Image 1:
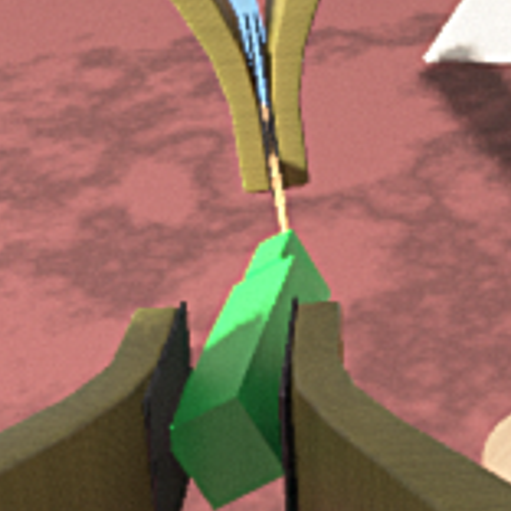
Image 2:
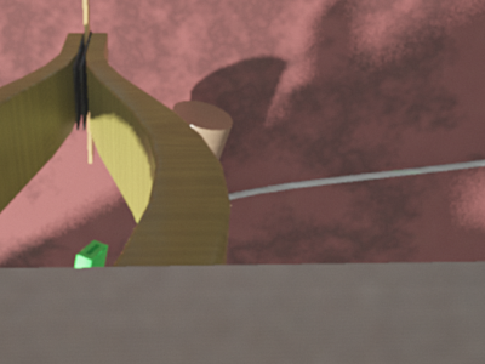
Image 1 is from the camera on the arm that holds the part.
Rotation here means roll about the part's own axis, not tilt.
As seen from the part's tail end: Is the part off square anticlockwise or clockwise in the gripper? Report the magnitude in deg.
28 degrees anticlockwise

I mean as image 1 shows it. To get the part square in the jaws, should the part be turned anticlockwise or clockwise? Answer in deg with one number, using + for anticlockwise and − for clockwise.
-28

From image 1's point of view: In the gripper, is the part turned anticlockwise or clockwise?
anticlockwise

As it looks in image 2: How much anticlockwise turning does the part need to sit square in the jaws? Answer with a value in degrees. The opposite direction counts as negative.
28
